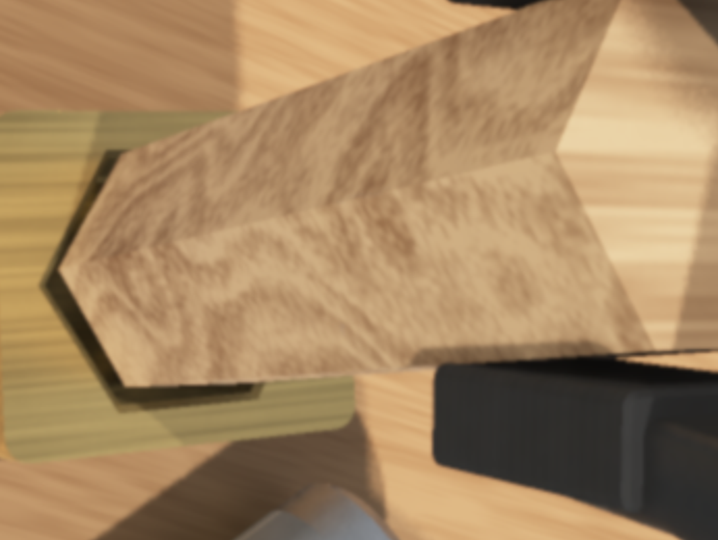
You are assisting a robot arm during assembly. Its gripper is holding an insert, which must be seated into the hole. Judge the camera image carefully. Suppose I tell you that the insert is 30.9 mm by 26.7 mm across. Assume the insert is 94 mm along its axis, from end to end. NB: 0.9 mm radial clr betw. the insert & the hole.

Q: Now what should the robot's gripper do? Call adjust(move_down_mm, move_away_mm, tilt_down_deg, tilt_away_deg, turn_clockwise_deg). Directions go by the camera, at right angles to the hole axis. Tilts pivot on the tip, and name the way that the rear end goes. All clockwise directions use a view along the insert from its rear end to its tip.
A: adjust(0.9, 0.0, 3, -1, -3)
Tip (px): (186, 269)
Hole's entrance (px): (183, 277)
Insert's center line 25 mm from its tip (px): (284, 249)
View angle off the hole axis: 23 degrees
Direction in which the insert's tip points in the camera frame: [-0.56, 0.12, 0.82]
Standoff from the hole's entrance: 1 mm
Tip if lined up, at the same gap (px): (186, 277)
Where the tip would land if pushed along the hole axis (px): (182, 269)
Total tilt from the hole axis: 3 degrees
